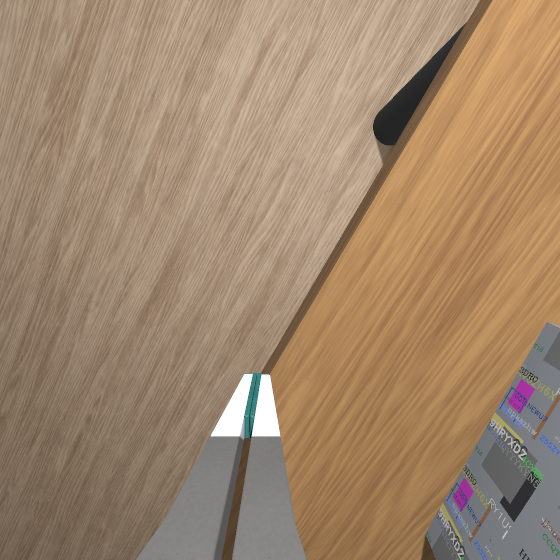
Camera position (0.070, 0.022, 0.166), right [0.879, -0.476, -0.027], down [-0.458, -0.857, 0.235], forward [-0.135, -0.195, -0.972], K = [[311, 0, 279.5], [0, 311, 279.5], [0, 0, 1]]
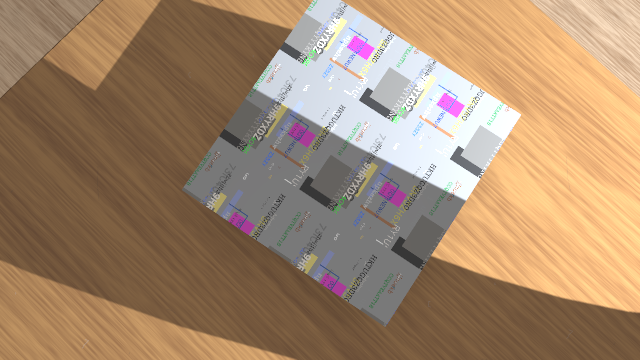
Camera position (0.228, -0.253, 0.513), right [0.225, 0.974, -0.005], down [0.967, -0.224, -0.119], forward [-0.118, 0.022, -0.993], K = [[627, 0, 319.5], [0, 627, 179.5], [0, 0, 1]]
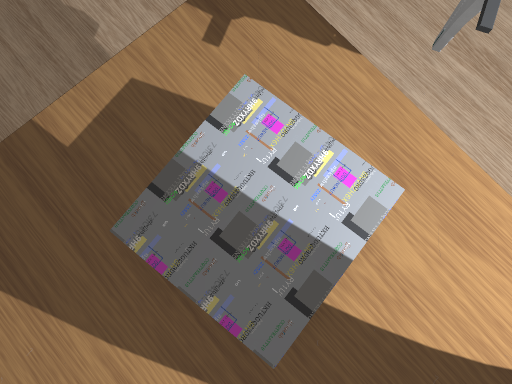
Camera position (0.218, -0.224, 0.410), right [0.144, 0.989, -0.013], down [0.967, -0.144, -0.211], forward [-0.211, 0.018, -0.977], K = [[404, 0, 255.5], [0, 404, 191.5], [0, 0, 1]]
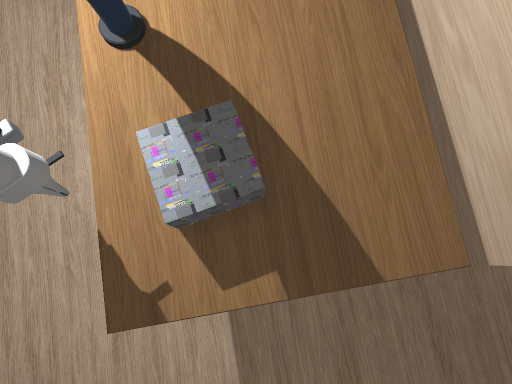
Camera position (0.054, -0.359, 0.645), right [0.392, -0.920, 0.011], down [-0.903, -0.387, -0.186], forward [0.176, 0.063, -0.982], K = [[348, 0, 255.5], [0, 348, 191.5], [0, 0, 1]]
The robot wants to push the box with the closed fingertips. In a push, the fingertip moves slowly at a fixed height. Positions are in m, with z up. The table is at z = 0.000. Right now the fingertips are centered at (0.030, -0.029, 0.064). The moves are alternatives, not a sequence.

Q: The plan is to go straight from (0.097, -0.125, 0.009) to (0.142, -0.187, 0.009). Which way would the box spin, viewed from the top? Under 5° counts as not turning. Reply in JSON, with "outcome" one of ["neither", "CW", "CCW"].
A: {"outcome": "neither"}

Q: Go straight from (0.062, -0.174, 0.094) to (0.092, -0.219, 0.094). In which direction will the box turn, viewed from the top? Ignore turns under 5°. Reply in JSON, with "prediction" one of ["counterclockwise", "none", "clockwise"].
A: {"prediction": "counterclockwise"}

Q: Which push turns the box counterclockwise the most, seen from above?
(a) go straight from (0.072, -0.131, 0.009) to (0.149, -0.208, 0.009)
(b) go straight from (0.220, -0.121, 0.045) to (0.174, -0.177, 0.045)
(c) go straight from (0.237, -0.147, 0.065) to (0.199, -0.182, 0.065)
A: (b)

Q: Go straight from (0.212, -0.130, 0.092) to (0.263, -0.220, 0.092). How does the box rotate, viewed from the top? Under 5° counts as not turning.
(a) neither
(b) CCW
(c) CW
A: c

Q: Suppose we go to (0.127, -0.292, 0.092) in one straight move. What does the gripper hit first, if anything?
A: The box

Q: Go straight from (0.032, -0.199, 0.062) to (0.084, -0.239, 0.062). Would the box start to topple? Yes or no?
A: No

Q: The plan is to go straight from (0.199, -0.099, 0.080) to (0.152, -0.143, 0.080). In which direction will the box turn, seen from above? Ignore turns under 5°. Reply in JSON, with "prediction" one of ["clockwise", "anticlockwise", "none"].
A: {"prediction": "anticlockwise"}

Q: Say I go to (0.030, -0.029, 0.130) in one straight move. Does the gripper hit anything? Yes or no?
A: No

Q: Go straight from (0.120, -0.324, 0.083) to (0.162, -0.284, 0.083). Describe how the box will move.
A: It slides, and turns counterclockwise by about 10° (seen from above).

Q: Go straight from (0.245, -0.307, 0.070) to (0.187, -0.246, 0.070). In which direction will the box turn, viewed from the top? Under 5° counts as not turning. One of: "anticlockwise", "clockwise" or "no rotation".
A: no rotation
